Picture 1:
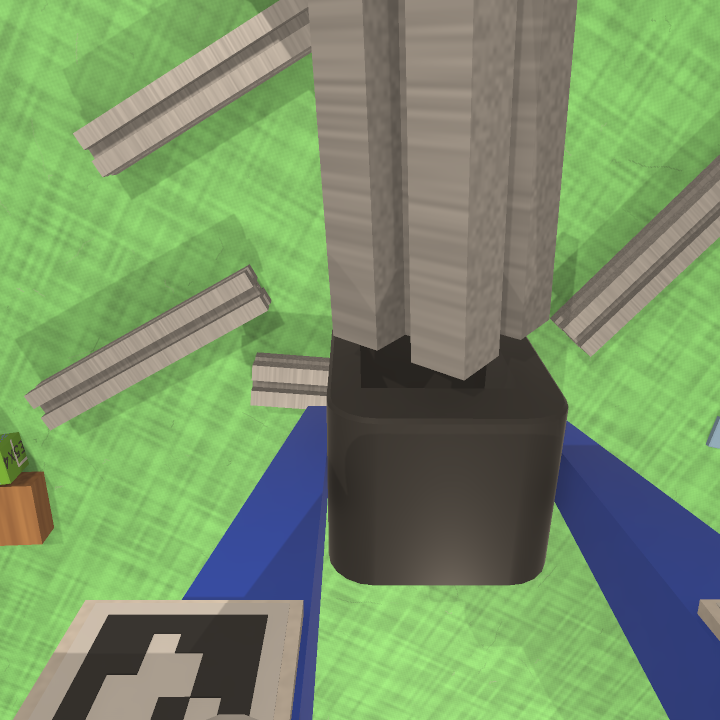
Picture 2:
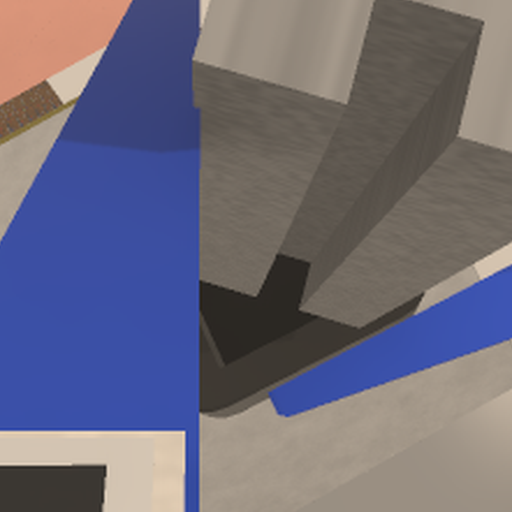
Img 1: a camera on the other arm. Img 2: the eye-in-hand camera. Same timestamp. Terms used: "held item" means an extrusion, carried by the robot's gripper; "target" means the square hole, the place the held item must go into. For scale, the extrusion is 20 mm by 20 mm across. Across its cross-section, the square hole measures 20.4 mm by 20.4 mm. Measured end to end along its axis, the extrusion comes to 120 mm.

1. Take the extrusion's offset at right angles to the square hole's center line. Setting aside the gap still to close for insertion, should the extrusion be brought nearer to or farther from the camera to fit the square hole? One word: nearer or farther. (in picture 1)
farther

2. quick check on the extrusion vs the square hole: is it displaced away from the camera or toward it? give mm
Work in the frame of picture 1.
toward the camera, 6 mm

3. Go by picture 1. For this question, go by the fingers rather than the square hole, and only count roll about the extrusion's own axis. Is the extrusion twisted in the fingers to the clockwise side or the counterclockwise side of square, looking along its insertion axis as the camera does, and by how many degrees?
the clockwise side, 16 degrees

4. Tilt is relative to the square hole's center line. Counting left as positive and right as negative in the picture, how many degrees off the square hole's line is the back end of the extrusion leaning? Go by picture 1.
3°

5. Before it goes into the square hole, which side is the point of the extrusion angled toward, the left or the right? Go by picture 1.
It's angled toward the right.

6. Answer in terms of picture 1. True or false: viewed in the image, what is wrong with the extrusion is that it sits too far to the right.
True

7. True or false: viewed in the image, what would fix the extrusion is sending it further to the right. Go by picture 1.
False

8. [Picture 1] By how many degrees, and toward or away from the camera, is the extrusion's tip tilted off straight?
4 degrees, away from the camera.
